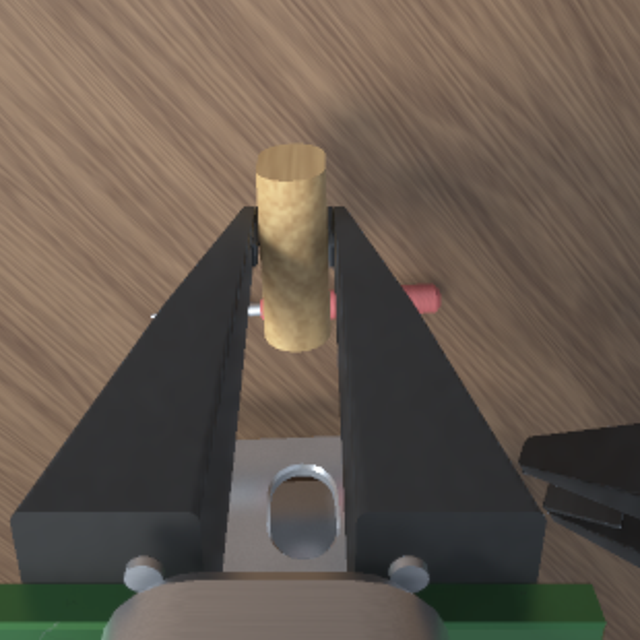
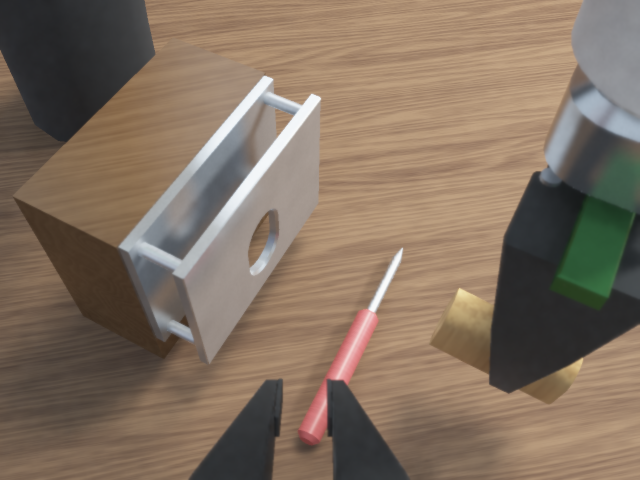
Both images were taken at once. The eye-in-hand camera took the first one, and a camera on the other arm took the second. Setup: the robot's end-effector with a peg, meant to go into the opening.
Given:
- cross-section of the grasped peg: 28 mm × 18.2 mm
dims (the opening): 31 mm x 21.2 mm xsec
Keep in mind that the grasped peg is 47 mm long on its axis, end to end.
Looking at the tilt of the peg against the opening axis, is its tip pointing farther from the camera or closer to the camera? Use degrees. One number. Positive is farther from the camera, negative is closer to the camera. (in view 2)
-7

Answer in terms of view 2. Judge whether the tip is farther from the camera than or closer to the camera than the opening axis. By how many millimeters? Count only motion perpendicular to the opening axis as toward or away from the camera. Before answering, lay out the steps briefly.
View 2: tip at x=443, y=316, opening at x=264, y=242
View 1: tip at x=298, y=321, opening at x=303, y=508
Let g be the gap along the axis, d the offset away from view 2's camera, and s the offset downward in view 2
s ≈ -2.8 mm
In view 2 it looks 71.3 mm out along the axis: 0.94 g + 0.33 d = 71.3
In view 1 it looks -1.2 mm across the axis (right is positive): -0.52 d + 0.85 s = -1.2
Solving: g = 76.6 mm, d = -2.3 mm
Final answer: closer, 2.3 mm

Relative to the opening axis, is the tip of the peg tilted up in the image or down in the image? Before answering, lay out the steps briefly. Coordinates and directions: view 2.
Tip at x=443, y=316
30 mm back along its center line: x=519, y=354
If it were straight, that would be at x=521, y=352
The difference has a component of 2.7 px down in the image
At about 2.78 px/mm, that's 2.7 / 2.78 = 1.0 mm
Its rear end leans asin(1.0 / 30) = 2° that way, so its tip points up in the image
Final answer: up

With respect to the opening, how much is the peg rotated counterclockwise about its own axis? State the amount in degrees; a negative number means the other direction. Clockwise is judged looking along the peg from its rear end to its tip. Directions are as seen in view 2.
-3

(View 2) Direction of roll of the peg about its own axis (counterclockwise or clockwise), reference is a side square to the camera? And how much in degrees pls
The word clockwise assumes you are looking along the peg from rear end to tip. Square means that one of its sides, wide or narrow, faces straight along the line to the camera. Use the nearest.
clockwise, 32°

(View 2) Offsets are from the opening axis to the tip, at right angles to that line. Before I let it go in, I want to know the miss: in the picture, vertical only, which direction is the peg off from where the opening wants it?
Up
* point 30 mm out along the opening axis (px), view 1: x=302, y=436
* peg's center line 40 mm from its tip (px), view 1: x=292, y=187
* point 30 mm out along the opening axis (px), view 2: x=330, y=273
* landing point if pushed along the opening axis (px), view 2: x=265, y=235
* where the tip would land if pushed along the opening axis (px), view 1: x=299, y=518
